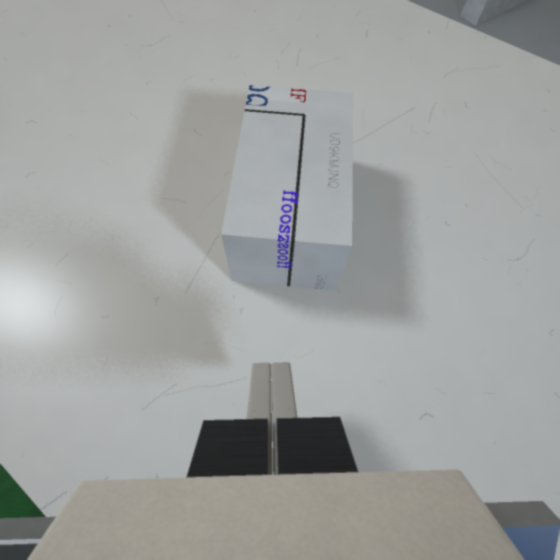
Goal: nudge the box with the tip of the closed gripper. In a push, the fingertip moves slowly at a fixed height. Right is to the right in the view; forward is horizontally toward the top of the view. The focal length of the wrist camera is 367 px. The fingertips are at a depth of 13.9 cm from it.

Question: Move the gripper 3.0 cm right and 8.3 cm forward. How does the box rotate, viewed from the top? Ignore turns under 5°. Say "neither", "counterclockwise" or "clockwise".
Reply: counterclockwise

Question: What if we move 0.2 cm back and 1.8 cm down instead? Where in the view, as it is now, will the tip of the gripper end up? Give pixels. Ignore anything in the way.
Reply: (271, 400)

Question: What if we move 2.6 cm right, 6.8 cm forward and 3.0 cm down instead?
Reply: (321, 267)

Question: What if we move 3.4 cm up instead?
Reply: (271, 370)

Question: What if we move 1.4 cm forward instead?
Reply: (271, 353)

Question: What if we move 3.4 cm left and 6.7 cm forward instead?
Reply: (197, 238)

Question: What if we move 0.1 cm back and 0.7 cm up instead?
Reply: (271, 389)

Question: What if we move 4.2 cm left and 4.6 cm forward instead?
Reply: (175, 278)

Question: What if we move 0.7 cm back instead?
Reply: (271, 408)
